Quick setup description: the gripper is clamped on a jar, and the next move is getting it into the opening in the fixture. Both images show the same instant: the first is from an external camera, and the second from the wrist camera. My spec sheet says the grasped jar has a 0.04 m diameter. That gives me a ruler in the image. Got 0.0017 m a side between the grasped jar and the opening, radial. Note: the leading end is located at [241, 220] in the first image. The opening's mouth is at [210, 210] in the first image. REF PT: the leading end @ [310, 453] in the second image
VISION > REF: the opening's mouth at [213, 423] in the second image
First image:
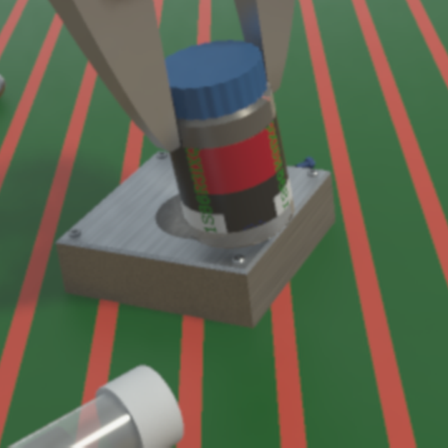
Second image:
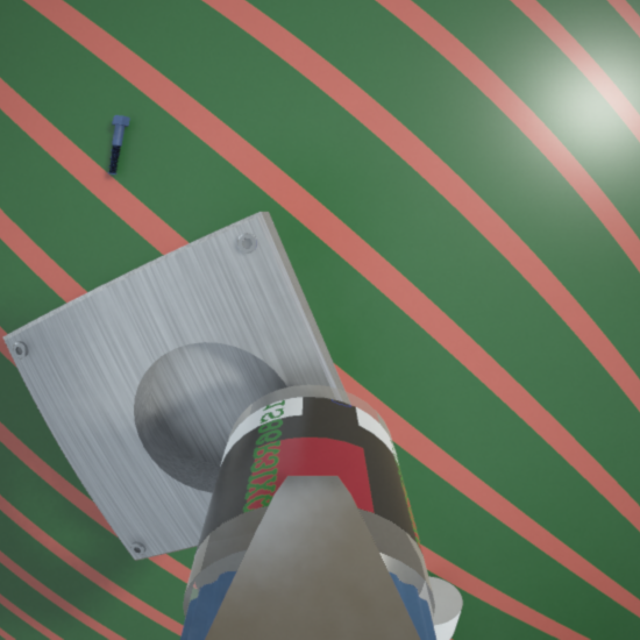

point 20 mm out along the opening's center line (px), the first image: [204, 164]

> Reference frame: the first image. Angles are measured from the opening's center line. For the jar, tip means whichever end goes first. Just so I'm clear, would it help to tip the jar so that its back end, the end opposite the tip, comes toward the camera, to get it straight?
No

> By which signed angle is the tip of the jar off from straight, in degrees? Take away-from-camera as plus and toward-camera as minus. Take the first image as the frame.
+2°
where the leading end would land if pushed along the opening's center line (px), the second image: [310, 441]
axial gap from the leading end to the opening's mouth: 6.4 mm

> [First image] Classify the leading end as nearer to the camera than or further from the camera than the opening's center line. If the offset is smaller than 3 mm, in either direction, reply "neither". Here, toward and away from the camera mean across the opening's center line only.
nearer

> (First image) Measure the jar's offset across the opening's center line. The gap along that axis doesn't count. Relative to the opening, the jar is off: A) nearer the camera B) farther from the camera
A
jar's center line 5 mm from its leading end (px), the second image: [310, 465]
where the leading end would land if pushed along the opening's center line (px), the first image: [243, 235]
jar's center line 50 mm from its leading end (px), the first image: [215, 99]
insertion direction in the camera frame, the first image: [0.12, 0.93, 0.35]
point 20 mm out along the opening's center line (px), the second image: [197, 462]
